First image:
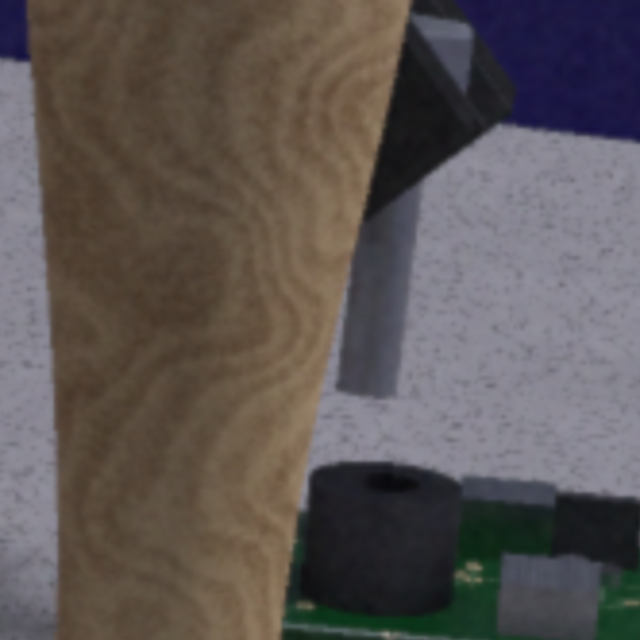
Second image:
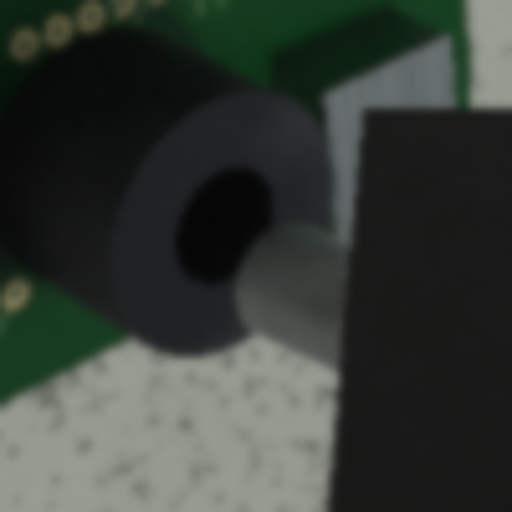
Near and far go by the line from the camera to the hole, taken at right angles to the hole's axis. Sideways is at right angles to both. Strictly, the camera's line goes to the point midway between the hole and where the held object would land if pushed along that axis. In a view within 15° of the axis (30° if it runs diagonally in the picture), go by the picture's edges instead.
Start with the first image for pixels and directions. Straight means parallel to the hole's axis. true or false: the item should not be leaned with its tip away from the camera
false
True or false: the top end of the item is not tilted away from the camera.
False
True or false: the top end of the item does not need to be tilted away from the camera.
True
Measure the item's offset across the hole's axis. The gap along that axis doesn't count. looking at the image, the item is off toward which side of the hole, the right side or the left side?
the left side
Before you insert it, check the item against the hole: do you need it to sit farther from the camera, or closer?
Closer
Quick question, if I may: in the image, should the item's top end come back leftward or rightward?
It should come back 1.9° leftward.
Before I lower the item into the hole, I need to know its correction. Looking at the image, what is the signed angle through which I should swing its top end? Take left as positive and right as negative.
1.9°
